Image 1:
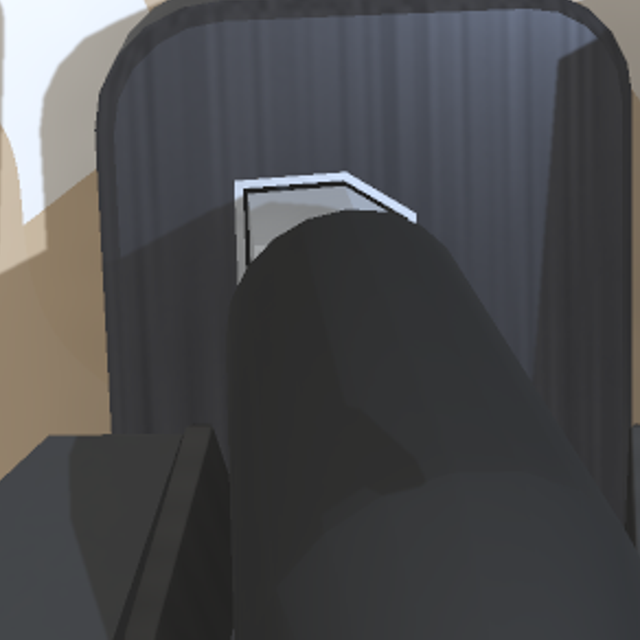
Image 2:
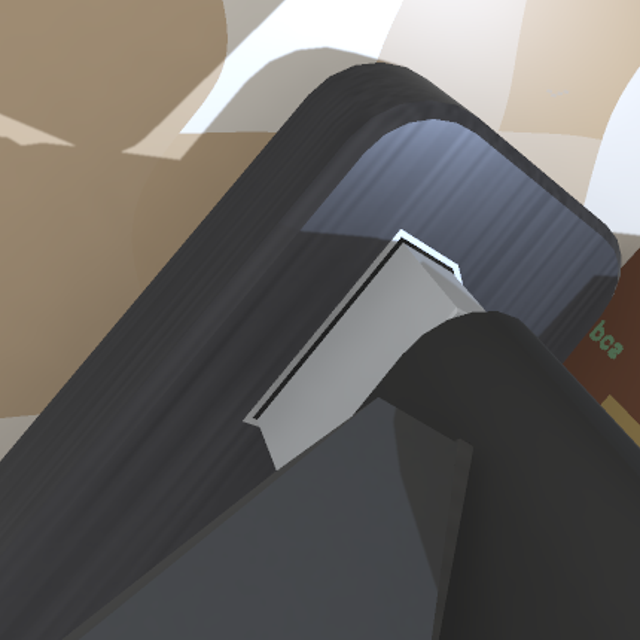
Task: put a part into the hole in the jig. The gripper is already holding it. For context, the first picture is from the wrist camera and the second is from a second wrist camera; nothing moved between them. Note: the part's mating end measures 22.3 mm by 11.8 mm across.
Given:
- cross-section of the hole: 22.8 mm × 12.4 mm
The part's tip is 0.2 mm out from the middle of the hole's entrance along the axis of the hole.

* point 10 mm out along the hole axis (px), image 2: (409, 404)
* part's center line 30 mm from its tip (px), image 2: (506, 558)
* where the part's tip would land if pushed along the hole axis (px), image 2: (374, 349)
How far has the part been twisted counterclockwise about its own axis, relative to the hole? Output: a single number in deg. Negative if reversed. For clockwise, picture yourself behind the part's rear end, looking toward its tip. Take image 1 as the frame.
0.0
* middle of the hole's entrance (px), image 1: (331, 325)
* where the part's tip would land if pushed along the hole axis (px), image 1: (332, 326)
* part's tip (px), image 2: (375, 350)
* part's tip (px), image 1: (332, 327)
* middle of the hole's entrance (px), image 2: (374, 348)
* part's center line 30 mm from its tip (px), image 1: (388, 533)
